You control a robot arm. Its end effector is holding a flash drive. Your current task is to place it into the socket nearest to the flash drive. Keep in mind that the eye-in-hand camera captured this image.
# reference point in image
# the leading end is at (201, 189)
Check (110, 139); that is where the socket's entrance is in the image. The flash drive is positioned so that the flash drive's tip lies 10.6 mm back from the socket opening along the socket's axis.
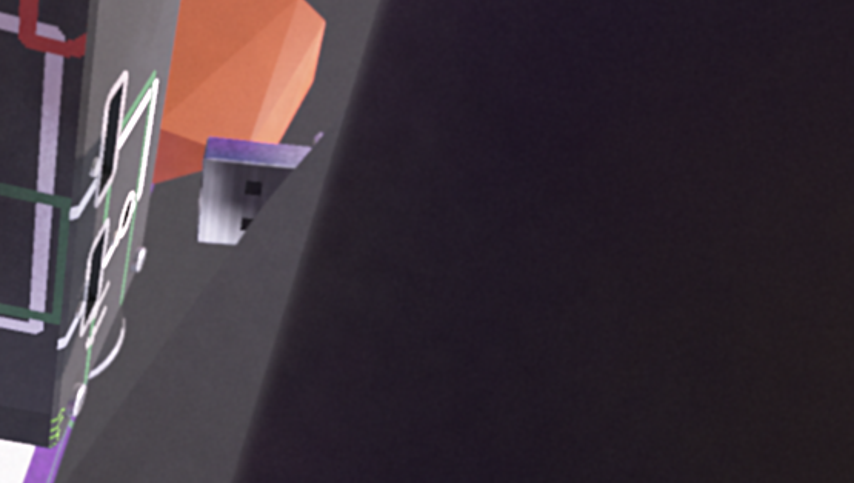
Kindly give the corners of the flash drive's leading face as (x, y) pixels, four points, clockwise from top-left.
(207, 134), (200, 217), (195, 242), (202, 158)
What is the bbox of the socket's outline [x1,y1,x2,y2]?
[97, 78, 124, 199]
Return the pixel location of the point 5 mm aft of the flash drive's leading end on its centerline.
(246, 193)
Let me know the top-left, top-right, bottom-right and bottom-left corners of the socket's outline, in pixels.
(124, 78), (112, 173), (97, 199), (108, 101)
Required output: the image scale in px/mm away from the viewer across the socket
2.0
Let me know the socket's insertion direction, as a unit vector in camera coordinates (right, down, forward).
[-0.96, -0.24, -0.15]
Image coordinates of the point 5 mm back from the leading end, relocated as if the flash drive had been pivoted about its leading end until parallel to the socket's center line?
(245, 199)
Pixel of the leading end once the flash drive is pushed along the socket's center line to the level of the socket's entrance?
(106, 167)
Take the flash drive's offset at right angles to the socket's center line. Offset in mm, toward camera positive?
-1.9 mm
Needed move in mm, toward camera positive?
1.9 mm
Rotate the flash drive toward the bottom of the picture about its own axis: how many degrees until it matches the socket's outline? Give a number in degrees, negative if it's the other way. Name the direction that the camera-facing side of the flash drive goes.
-2
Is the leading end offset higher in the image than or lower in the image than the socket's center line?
lower
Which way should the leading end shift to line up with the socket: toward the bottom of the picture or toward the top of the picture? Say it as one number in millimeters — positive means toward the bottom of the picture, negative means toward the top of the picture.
-3.1
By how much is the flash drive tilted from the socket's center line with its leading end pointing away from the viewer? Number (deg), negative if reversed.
-2
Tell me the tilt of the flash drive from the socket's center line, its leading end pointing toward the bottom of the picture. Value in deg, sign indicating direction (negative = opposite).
7
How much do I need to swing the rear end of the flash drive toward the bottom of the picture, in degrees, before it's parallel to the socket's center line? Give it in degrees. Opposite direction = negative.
7
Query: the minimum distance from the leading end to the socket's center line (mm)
3.6 mm
